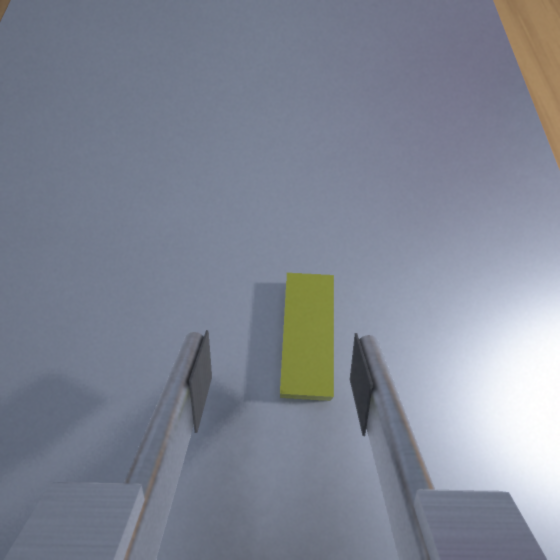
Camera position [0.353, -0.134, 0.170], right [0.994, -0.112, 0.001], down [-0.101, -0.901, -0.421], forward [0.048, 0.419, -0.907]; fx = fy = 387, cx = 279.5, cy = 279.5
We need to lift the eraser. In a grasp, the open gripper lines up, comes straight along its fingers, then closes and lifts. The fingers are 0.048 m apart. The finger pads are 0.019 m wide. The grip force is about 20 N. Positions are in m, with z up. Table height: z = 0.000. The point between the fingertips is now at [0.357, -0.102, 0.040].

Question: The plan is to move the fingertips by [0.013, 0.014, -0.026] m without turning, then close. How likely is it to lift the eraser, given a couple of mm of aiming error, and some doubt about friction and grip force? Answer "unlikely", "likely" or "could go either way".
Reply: likely

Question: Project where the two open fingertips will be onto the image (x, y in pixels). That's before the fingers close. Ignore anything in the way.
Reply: [249, 332] and [364, 334]

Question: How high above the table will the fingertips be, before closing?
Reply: 0.014 m
